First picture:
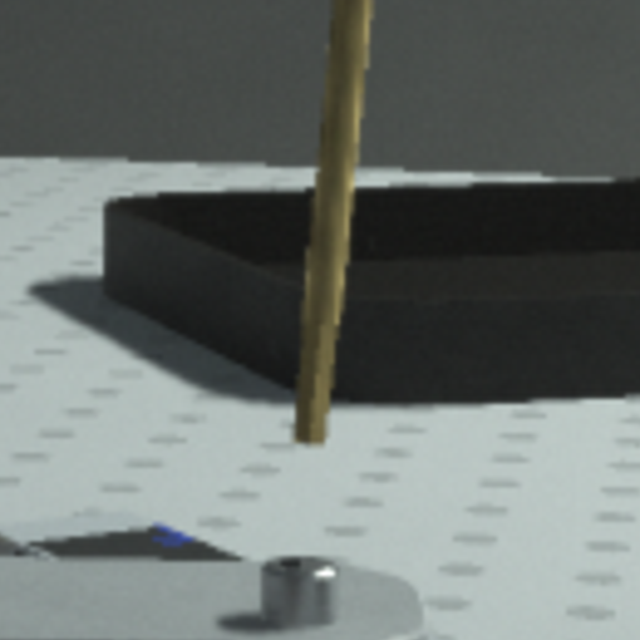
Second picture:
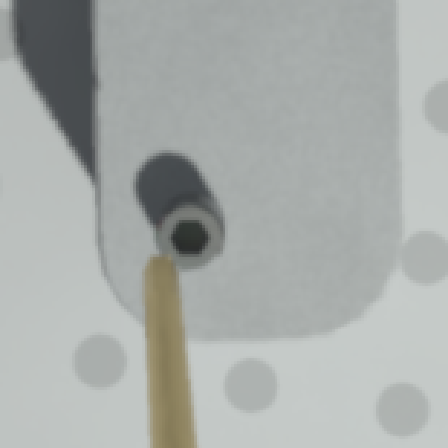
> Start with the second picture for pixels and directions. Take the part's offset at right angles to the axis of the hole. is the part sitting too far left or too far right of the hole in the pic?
too far left

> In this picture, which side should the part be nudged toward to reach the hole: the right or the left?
It should be nudged toward the right.

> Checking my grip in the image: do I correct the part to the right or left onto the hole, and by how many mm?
Right, 2.2 mm

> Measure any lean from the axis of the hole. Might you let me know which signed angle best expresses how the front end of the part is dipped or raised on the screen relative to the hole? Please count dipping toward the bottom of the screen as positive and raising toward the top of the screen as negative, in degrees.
-4°

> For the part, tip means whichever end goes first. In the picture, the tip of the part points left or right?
left

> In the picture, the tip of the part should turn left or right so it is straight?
right
